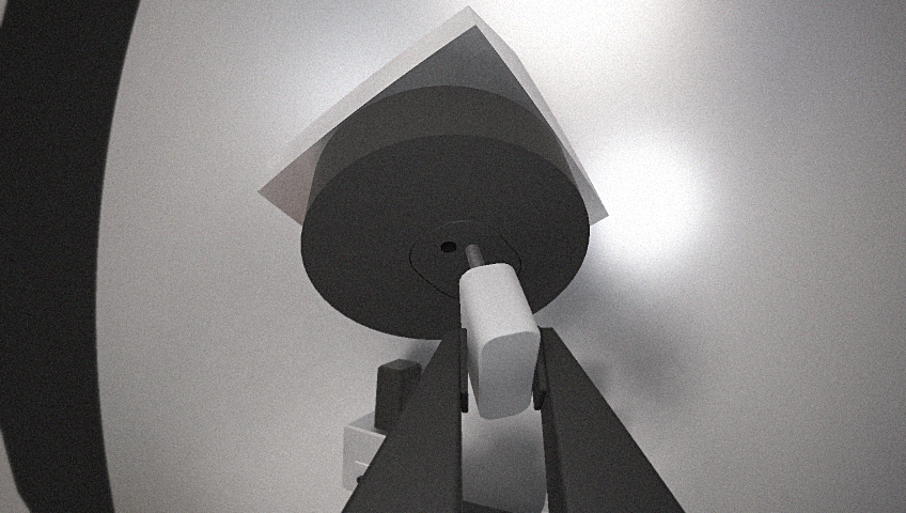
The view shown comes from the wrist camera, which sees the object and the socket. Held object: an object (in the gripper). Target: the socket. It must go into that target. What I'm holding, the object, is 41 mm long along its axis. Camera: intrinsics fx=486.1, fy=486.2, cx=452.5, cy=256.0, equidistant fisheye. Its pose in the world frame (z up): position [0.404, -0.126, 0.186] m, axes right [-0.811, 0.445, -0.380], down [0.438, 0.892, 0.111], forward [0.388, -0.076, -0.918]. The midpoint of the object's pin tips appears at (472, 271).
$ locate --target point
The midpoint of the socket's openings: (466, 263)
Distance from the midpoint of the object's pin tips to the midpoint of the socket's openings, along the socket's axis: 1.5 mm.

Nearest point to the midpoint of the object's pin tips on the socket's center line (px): (467, 267)
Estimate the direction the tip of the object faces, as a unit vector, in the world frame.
[0.15, -0.73, -0.67]
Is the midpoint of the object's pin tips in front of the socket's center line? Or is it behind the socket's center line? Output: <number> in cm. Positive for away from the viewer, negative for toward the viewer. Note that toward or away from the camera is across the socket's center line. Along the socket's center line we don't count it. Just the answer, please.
0.24
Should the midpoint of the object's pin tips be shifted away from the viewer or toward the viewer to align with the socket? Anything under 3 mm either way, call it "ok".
ok
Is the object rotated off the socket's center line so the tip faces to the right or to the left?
Left
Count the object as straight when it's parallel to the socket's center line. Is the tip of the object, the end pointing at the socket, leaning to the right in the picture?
No
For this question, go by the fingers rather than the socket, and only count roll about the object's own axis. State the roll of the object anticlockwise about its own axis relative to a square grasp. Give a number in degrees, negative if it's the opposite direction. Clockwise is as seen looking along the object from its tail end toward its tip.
1
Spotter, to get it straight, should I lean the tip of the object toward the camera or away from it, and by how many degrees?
Toward the camera, 4°
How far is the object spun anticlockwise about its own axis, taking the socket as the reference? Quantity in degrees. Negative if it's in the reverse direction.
-34
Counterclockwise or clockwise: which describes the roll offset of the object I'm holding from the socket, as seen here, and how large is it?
Clockwise, 34°.
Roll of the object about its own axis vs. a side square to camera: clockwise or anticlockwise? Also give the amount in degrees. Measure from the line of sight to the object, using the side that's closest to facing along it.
Clockwise, 12 deg
